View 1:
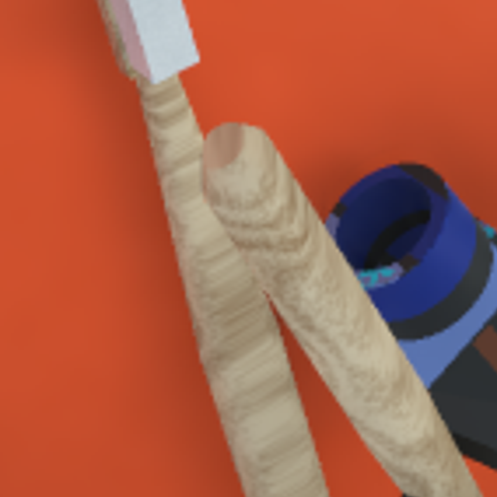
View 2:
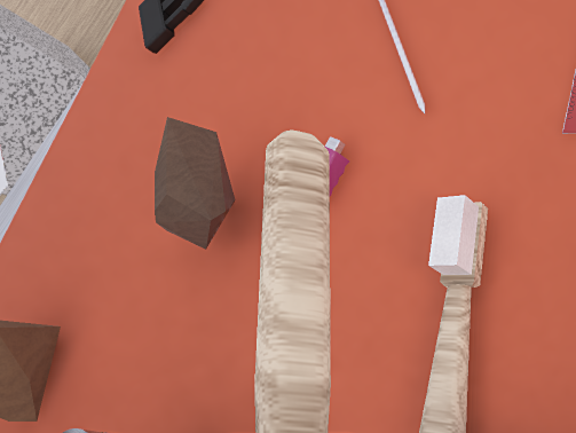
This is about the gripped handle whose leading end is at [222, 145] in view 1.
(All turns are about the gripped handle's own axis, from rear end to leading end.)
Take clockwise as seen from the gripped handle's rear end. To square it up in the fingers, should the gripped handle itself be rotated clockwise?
no

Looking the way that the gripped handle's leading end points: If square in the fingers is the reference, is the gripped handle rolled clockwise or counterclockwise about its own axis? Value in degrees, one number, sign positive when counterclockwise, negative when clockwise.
-19
